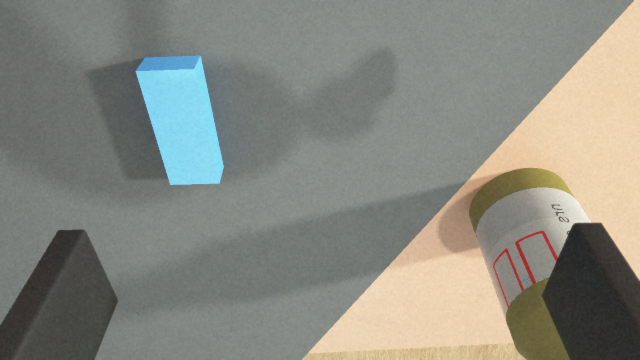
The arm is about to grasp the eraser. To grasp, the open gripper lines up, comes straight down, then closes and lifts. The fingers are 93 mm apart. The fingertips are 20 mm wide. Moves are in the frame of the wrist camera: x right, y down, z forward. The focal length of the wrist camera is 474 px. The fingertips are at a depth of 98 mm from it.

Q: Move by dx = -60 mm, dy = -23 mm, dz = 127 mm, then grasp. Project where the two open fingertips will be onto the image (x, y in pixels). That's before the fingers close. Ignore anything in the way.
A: (99, 169) and (295, 165)

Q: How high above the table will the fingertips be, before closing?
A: 4 mm

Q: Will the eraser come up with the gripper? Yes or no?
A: Yes

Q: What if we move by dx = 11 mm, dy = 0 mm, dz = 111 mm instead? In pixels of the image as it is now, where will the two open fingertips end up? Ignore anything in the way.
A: (244, 220) and (455, 217)

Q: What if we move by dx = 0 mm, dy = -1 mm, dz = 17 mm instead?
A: (136, 251) and (519, 246)

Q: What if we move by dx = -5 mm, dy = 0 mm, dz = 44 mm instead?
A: (152, 240) and (463, 235)
